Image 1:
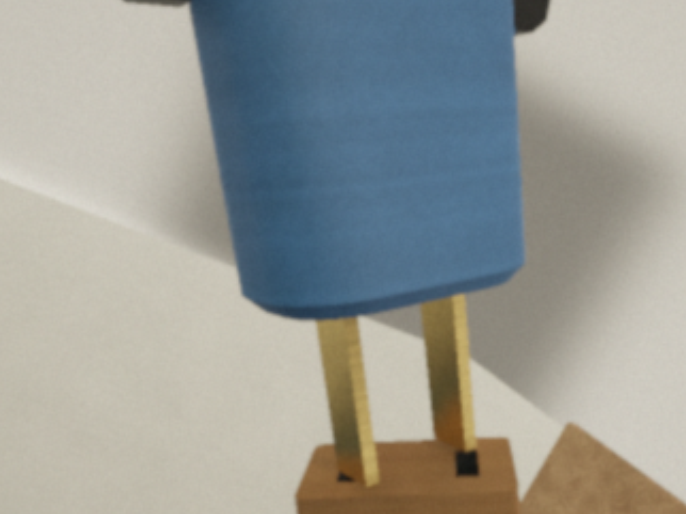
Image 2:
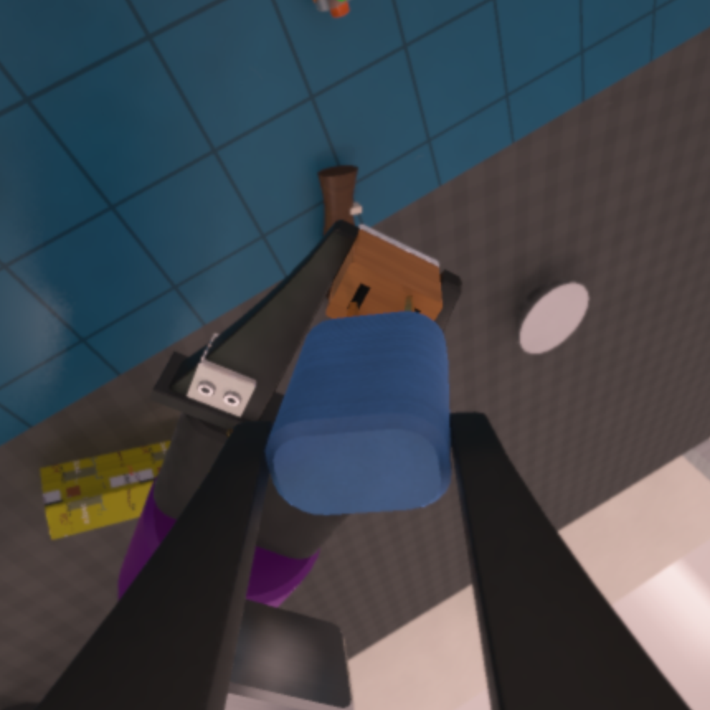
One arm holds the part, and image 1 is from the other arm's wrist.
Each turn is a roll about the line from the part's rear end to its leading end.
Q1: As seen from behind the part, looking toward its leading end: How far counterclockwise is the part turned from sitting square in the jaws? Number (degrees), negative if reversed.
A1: +7
